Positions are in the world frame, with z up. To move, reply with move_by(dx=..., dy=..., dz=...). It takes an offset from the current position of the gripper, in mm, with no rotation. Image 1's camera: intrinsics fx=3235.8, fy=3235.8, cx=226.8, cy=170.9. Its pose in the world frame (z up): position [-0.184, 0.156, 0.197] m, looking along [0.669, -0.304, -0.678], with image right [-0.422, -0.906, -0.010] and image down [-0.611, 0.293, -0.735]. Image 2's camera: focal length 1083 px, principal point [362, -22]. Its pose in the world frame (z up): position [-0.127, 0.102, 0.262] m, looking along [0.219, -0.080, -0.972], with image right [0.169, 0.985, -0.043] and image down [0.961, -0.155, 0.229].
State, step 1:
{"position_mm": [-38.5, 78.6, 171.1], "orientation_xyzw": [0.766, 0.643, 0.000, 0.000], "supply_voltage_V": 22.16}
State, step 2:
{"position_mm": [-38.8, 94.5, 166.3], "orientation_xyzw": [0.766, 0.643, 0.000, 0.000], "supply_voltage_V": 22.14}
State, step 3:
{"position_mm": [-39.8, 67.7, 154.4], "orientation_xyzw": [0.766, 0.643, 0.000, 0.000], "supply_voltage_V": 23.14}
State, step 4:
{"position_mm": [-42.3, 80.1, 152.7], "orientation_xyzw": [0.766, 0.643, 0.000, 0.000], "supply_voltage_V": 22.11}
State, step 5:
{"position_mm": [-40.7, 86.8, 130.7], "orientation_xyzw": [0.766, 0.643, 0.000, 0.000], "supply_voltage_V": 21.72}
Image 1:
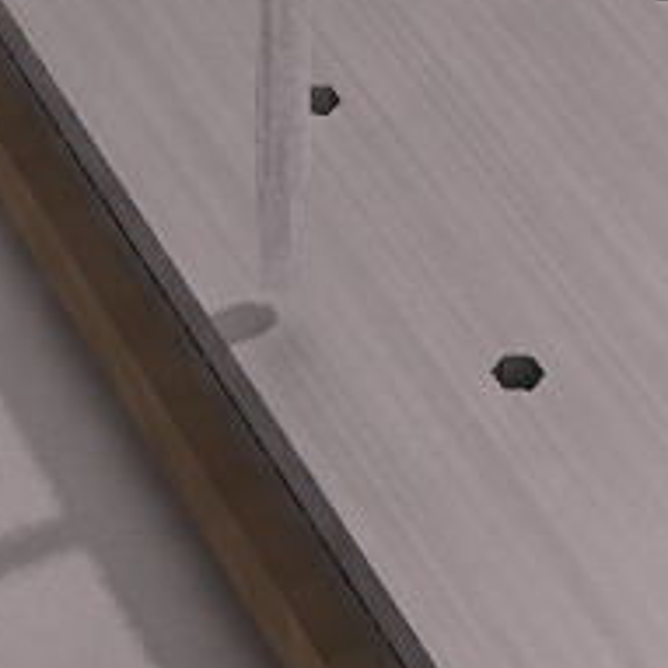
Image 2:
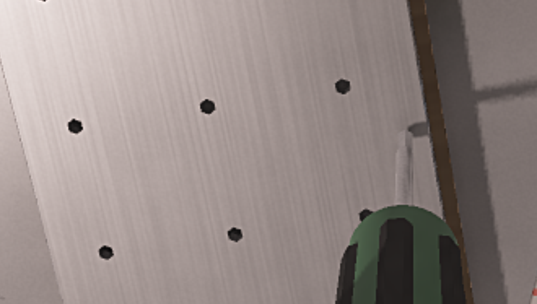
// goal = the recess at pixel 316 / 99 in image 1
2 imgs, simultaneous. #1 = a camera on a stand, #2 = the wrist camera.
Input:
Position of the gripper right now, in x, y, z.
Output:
[-40.7, 86.8, 130.7]
